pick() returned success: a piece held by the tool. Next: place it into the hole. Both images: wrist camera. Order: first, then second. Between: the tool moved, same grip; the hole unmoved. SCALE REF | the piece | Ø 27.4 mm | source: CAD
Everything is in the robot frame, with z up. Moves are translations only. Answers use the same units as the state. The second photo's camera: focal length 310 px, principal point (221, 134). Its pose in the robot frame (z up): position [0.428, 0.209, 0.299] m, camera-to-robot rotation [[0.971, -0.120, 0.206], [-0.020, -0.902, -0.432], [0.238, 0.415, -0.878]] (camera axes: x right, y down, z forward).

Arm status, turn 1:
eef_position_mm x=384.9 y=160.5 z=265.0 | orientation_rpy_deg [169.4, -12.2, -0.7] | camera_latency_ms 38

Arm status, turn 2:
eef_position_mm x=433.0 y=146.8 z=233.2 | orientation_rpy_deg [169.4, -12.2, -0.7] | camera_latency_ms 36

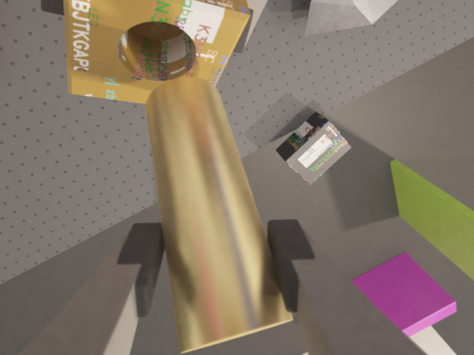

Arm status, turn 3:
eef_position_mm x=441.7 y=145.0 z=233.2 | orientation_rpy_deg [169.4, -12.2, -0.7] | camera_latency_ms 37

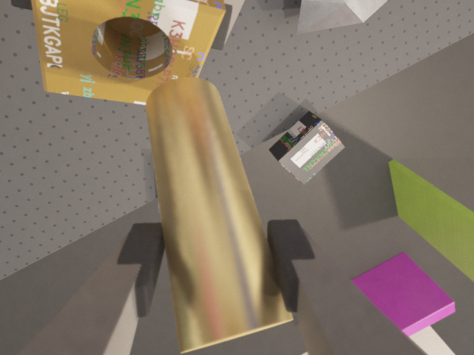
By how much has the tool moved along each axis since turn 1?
x=56.8 y=-15.5 z=-31.8
